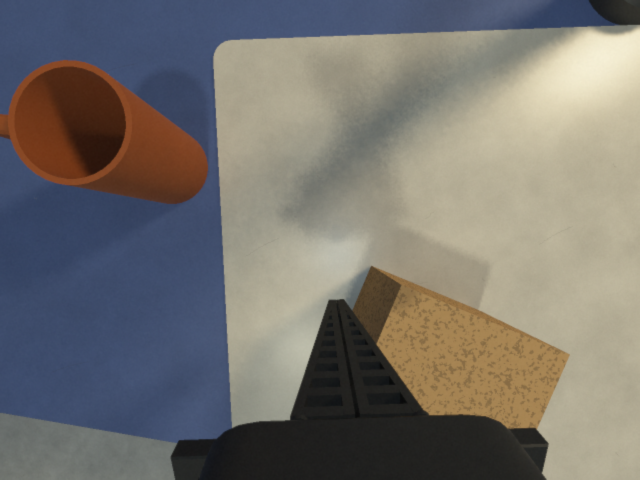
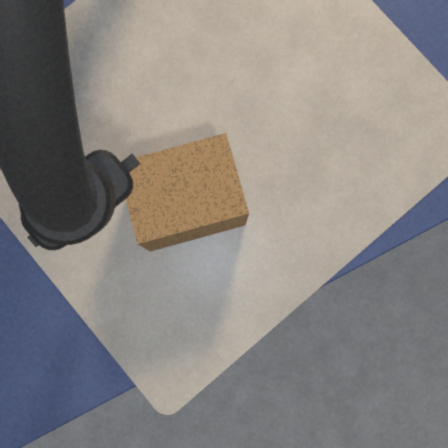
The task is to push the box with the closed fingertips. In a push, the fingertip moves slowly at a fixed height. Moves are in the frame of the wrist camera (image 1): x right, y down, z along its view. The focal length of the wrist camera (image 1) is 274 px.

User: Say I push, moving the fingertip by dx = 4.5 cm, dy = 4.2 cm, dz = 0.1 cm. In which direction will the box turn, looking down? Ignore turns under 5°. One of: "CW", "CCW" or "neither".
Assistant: CCW
